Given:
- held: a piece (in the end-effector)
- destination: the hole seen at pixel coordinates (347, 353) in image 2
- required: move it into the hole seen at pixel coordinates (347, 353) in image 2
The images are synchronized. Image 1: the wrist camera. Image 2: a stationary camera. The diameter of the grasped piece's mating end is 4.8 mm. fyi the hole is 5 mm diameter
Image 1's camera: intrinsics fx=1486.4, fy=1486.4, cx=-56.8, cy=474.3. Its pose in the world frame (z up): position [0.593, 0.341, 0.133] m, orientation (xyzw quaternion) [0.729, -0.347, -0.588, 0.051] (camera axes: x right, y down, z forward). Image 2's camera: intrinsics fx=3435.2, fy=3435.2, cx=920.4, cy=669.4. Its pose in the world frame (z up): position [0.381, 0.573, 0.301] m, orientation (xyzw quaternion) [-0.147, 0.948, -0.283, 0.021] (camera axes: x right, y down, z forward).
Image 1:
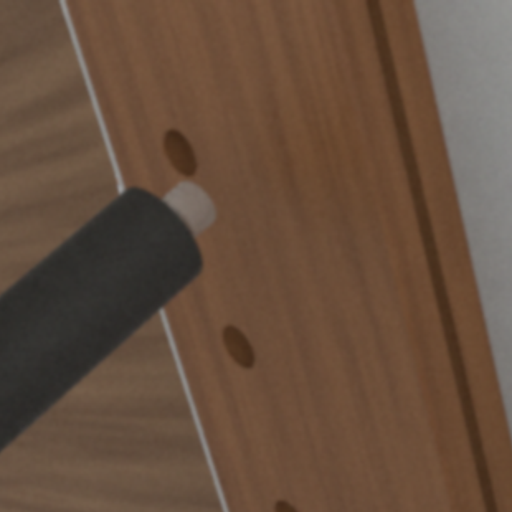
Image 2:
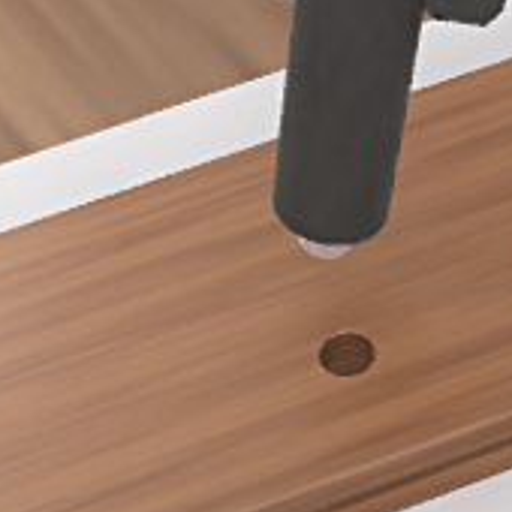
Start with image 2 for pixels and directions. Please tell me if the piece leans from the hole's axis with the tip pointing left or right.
Left
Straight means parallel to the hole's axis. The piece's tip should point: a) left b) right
b
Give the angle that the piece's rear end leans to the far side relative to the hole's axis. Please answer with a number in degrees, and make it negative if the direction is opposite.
3
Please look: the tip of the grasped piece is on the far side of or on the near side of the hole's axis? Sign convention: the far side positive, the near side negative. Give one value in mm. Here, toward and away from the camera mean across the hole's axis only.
9.1
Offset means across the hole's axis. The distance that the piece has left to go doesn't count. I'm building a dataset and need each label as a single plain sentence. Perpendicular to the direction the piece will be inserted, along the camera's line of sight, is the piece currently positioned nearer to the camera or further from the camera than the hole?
It is positioned further from the camera.
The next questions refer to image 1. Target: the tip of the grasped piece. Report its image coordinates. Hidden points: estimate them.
(198, 201)
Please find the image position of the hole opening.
(179, 154)
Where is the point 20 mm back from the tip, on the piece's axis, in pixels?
(43, 335)
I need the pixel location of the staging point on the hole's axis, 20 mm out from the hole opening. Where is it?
(16, 241)
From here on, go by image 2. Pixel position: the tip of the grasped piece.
(325, 240)
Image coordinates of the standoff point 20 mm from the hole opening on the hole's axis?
(324, 208)
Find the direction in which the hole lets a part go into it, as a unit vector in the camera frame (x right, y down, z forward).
[-0.04, 0.54, 0.84]
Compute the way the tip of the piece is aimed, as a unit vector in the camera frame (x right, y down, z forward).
[-0.23, 0.60, 0.77]
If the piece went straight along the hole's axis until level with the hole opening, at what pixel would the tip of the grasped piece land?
(331, 277)
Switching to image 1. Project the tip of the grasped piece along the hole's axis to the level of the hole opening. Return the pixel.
(240, 177)
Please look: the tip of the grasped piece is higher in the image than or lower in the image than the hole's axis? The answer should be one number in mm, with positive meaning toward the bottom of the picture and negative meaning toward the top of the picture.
4.8
